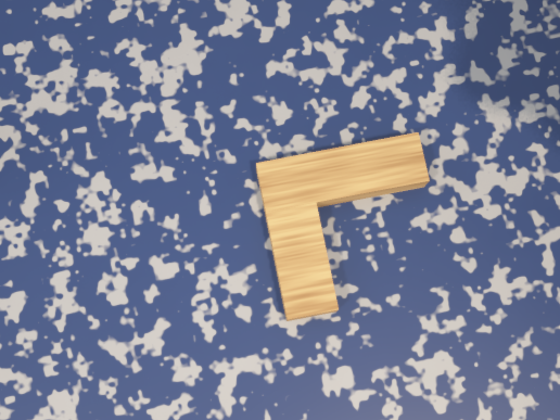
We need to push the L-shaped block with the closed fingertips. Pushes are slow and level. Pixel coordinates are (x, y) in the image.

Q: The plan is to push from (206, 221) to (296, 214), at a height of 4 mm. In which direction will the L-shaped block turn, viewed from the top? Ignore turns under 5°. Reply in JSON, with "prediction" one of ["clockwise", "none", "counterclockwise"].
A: {"prediction": "none"}

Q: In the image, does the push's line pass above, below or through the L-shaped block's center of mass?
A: Through it

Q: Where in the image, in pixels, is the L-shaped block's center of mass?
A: (325, 209)
